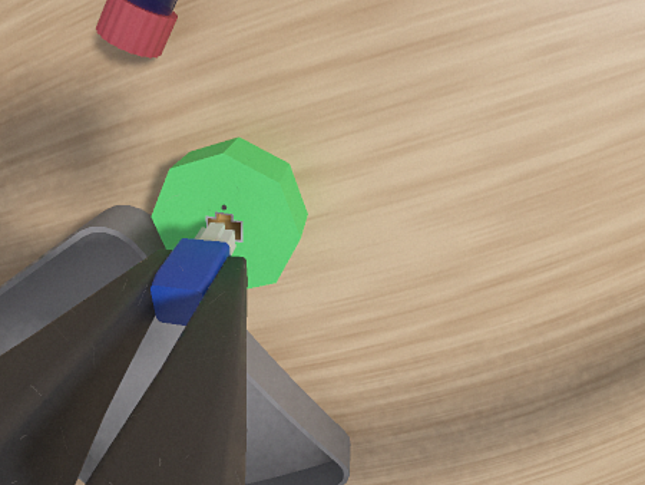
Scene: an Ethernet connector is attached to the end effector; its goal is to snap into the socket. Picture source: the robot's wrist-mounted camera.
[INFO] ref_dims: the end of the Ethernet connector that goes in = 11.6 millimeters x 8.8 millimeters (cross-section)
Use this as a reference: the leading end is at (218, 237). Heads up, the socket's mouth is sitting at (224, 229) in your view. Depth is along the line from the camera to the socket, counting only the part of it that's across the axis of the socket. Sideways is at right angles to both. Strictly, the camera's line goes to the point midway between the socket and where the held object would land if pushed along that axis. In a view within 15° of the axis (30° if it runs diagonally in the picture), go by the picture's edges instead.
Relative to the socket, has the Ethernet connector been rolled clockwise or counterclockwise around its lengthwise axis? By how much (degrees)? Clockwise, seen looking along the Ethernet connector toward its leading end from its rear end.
4° counterclockwise
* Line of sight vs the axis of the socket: 31°
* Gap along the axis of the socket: 6.2 mm
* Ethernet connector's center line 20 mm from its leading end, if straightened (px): (200, 266)
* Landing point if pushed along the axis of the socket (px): (223, 229)
